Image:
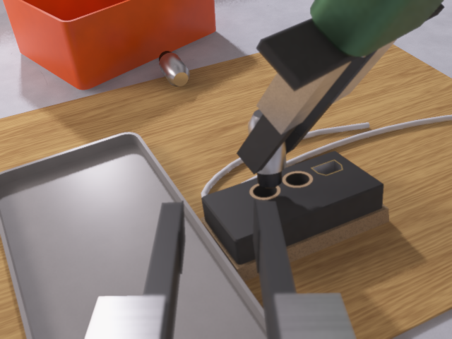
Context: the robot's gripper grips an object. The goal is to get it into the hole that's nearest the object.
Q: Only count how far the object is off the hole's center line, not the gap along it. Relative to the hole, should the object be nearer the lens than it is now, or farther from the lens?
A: Farther
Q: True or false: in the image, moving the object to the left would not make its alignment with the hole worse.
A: True
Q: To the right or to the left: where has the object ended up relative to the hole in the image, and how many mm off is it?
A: To the right, 3.6 mm
